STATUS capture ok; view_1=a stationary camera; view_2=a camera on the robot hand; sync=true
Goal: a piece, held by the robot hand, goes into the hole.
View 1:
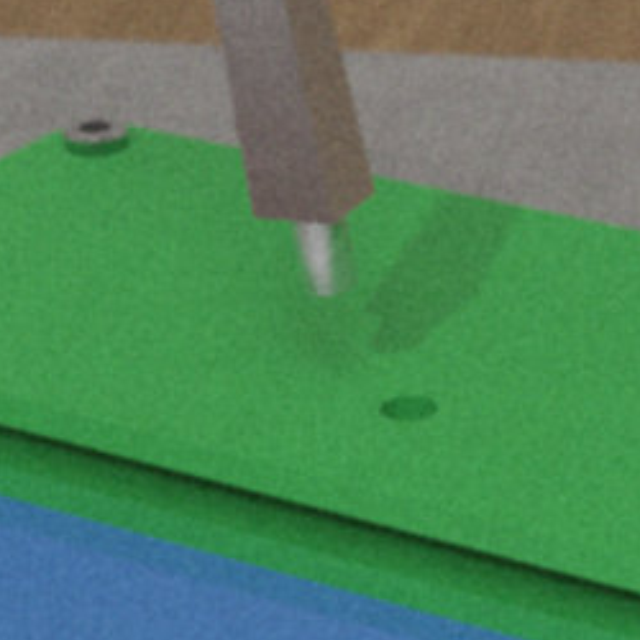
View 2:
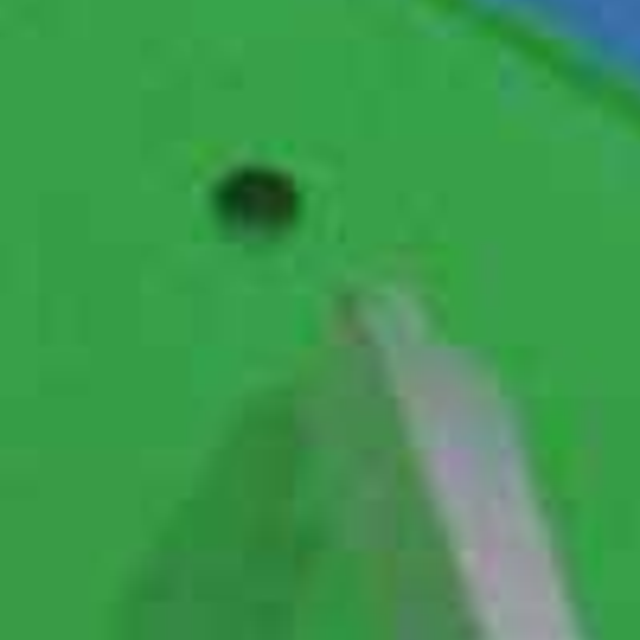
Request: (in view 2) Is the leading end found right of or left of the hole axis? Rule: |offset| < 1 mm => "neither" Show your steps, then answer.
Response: Leading end at [370, 318], hole at [255, 207]
Gap along the axis ≈ 9.5 mm
Pushed straight in, it lands at [365, 222]
Its miss has a component of 109.1 px right
Scale that way ≈ 21.82 px/mm
Offset = 109.1 / 21.82 = 5.0 mm
=> right

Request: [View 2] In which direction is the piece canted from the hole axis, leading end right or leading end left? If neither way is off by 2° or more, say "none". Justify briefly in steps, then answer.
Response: Leading end at [370, 318]
20 mm back along its center line: [451, 542]
If it were straight, that would be at [381, 546]
The difference has a component of 70.1 px right
At about 24.59 px/mm, that's 70.1 / 24.59 = 2.9 mm
Its tail end leans asin(2.9 / 20) = 8° that way, so its leading end points left
=> left
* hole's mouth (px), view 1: [408, 408]
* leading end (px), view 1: [332, 285]
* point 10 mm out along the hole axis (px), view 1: [403, 281]
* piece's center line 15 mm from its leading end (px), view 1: [288, 85]
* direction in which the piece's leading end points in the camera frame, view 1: [0.14, 0.84, 0.53]
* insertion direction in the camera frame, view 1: [0.00, 0.85, 0.52]
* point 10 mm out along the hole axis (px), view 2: [256, 308]
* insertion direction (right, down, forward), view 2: [-0.08, -0.37, 0.92]
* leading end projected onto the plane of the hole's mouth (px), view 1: [339, 406]
